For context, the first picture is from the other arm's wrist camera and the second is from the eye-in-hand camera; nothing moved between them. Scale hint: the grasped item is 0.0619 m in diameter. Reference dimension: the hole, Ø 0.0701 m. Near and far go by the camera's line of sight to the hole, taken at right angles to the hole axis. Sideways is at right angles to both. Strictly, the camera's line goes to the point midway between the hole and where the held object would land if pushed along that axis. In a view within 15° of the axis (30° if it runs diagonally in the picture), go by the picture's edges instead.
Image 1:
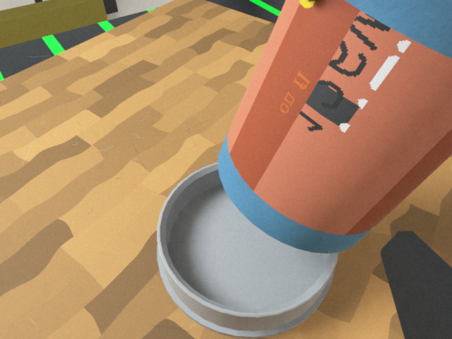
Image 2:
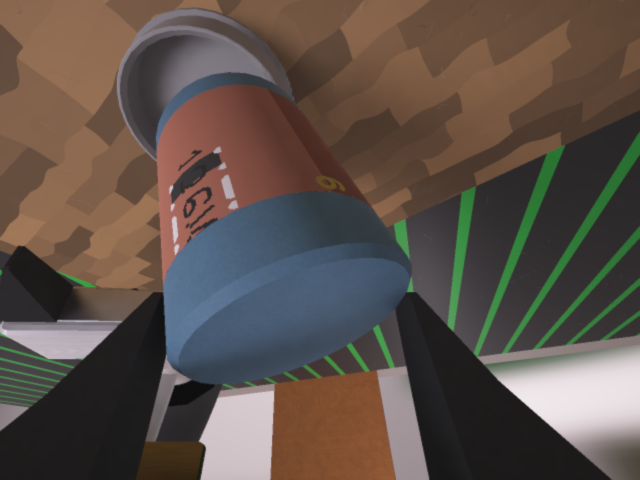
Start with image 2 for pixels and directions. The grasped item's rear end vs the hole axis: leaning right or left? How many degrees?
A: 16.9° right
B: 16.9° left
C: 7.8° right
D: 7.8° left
A

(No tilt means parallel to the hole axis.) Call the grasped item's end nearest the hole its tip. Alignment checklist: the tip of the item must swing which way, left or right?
right

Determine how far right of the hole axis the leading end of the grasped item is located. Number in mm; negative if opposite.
14.6

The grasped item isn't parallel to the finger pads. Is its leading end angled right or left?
Left
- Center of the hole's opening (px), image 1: [248, 223]
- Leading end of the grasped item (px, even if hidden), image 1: [291, 185]
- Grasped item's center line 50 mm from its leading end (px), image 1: [369, 73]
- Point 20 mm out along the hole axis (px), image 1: [251, 194]
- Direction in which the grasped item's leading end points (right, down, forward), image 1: [-0.33, 0.68, 0.65]
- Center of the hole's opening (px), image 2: [209, 125]
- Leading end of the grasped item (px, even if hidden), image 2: [238, 150]
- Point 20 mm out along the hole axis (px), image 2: [200, 149]
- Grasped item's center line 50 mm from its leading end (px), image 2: [269, 233]
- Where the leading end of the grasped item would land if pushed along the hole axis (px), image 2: [244, 126]
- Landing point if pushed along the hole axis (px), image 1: [284, 215]
